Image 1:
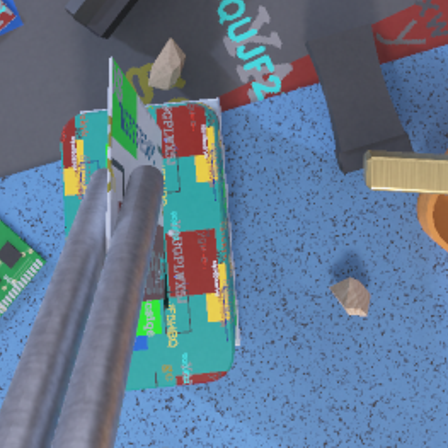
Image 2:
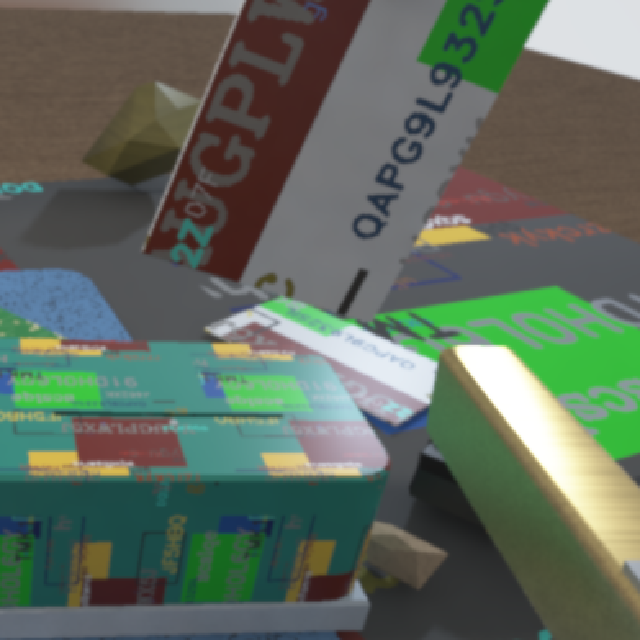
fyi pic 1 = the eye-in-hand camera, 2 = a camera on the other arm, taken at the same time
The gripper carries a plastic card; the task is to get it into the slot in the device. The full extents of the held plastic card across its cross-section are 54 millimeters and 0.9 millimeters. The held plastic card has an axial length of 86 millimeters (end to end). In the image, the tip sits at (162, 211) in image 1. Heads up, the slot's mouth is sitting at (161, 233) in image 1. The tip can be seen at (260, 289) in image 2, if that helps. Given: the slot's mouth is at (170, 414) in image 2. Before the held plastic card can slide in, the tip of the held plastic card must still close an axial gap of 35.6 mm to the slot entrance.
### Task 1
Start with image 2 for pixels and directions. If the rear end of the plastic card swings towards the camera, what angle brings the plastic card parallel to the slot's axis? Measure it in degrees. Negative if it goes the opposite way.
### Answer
+4

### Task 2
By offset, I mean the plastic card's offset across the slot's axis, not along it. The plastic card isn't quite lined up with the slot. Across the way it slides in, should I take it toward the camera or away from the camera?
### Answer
away

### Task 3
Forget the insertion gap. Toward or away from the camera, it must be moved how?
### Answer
Away from the camera

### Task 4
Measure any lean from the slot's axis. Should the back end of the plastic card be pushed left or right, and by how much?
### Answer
Left, 14°

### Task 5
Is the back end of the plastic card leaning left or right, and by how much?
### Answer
Right, 14°

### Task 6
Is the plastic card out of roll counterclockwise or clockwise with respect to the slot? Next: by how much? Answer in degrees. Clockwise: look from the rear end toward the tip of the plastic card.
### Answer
Clockwise, 1 deg

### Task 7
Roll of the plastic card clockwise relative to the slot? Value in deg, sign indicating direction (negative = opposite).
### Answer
+1
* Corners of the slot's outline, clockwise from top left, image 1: (153, 162), (158, 162), (168, 307), (164, 307)
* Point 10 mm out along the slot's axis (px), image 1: (157, 239)
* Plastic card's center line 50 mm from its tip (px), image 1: (136, 192)
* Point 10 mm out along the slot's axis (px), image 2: (176, 378)
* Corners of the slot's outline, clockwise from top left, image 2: (55, 411), (280, 414), (282, 418), (56, 415)
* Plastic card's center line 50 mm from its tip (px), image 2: (371, 56)
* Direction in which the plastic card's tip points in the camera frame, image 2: [-0.35, 0.82, 0.45]
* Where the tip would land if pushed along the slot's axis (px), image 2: (233, 429)
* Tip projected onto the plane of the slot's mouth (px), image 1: (173, 195)
